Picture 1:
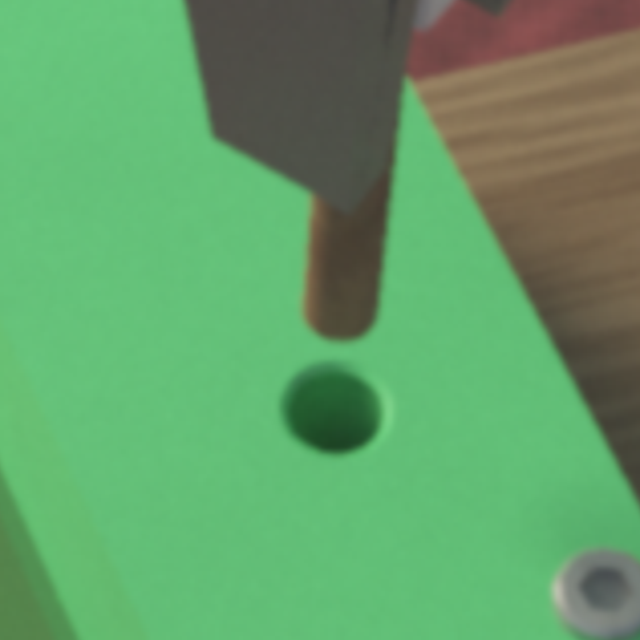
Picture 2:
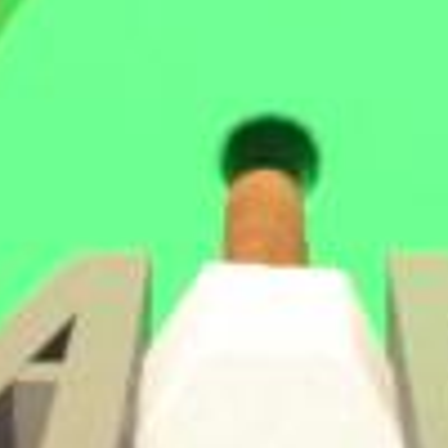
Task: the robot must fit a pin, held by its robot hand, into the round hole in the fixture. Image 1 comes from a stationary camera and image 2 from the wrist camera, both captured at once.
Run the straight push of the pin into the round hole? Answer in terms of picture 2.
Yes. It's lined up and straight, so push it straight in.

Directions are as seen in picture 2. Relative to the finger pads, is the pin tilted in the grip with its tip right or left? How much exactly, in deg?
0.3 degrees left
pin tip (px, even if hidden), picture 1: [340, 313]
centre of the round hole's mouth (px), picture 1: [336, 408]
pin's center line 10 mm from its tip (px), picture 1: [348, 231]
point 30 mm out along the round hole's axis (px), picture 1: [360, 168]
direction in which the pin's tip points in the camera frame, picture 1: [-0.04, 0.49, 0.87]
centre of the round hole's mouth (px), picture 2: [270, 168]
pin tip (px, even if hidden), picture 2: [264, 208]
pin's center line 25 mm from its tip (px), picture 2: [266, 306]
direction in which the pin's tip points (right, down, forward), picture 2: [-0.01, -0.20, 0.98]
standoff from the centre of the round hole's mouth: 13.0 mm
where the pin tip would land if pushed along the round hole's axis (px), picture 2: [264, 165]
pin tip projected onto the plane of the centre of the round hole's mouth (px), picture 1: [330, 411]
